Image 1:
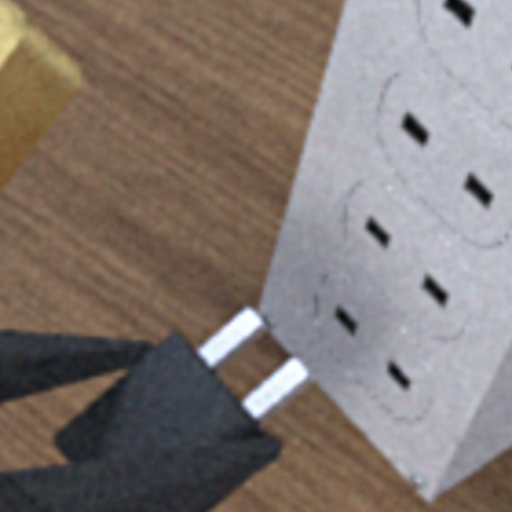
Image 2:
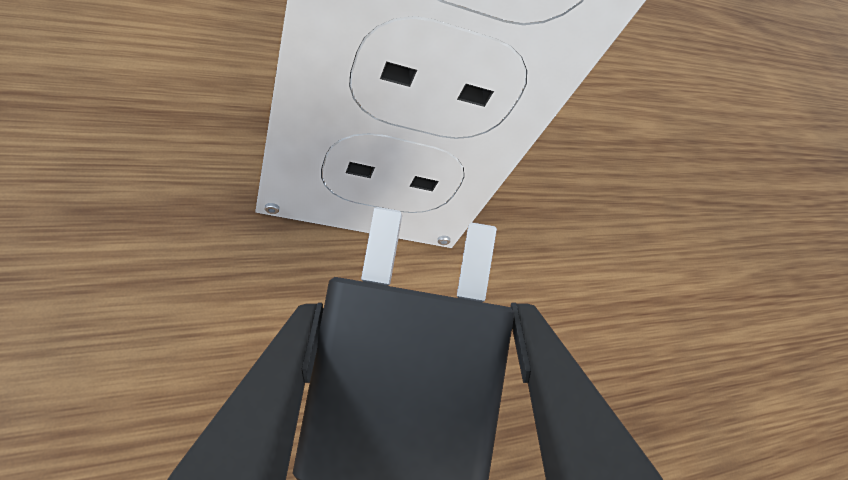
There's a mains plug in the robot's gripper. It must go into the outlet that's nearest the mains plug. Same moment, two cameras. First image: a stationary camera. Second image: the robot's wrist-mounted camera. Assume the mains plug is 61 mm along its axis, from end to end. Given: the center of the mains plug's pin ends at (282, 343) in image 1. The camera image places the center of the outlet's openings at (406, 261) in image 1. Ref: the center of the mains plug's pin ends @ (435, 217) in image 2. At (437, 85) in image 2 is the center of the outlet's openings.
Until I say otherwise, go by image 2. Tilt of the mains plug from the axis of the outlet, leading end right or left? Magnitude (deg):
11 degrees right
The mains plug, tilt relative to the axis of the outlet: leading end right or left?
right
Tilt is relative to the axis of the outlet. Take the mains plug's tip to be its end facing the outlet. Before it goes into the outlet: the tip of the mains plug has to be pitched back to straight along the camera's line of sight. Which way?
Away from the lens
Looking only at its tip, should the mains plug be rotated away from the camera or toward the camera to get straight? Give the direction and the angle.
Away from the camera, 25°
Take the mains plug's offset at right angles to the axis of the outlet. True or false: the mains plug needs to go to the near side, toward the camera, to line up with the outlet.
True
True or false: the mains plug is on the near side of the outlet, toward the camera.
False
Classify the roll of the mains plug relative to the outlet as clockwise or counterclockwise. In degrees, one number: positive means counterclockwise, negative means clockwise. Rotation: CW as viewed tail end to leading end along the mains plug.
19
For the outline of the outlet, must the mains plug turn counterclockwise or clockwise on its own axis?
clockwise
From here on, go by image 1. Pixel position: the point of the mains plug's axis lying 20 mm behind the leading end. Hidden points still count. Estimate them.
(221, 395)
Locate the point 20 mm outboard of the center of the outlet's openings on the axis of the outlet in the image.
(347, 298)
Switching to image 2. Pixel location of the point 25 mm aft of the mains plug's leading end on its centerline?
(417, 324)
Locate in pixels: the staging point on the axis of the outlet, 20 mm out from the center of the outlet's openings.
(439, 141)
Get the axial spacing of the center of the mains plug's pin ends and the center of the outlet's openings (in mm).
41.0
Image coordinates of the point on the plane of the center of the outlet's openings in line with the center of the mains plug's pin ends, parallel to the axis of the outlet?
(433, 92)
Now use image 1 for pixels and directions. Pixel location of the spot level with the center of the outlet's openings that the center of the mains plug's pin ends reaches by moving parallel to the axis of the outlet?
(403, 266)
